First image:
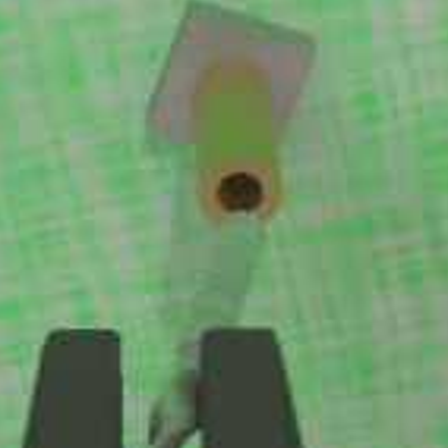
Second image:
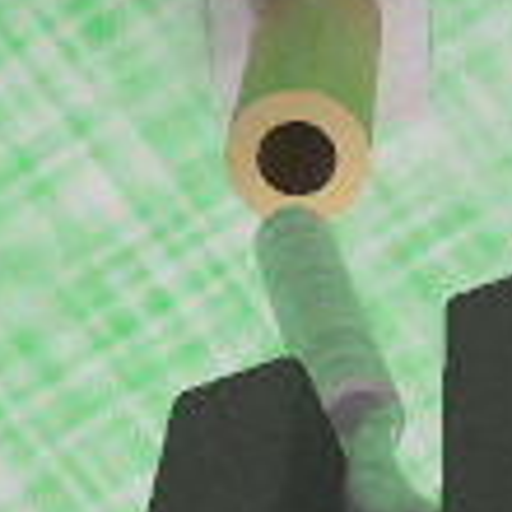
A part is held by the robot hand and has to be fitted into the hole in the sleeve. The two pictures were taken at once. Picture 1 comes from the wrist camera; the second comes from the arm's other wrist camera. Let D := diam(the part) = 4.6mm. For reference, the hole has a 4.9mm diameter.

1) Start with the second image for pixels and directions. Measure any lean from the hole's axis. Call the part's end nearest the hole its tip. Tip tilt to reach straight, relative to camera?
5° toward the camera.

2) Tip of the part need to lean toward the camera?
Yes

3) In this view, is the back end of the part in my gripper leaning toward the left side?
No

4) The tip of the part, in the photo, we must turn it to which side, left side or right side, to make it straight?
right

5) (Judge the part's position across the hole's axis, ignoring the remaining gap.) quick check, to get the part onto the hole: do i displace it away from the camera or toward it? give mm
toward the camera, 1 mm

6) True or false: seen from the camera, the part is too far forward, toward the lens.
False

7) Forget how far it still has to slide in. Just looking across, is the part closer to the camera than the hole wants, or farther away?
farther away
